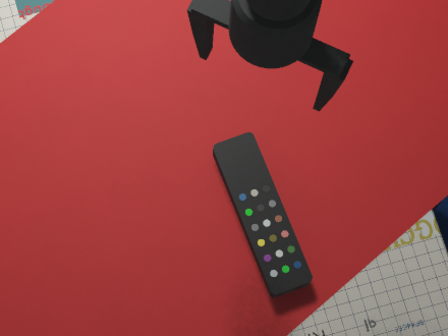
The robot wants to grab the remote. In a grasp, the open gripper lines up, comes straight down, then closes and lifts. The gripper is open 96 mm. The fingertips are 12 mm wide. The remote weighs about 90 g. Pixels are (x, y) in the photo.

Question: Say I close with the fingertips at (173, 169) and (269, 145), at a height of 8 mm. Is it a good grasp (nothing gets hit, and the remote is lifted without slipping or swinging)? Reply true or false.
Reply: true
